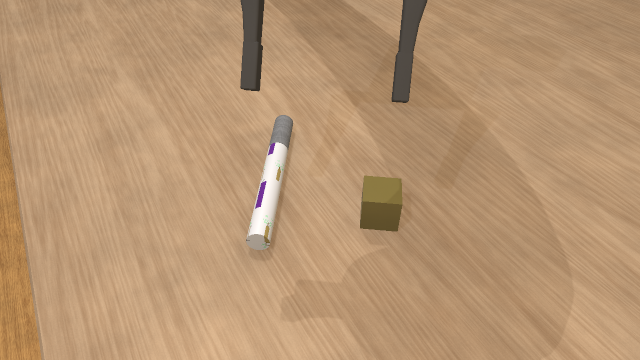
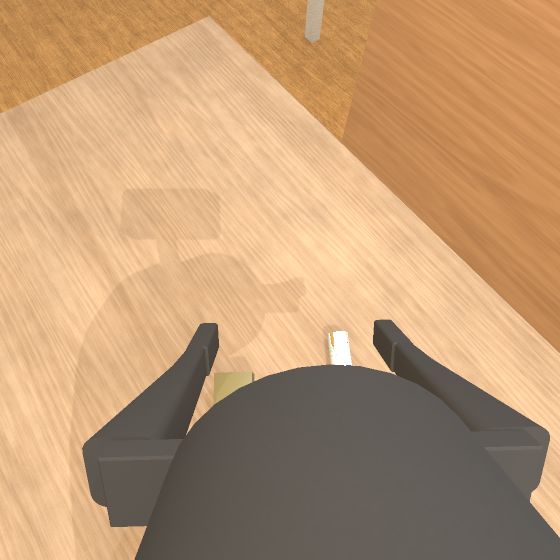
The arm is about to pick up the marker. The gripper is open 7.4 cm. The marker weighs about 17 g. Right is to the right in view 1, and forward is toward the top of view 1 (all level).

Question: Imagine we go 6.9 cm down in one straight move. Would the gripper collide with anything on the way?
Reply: No
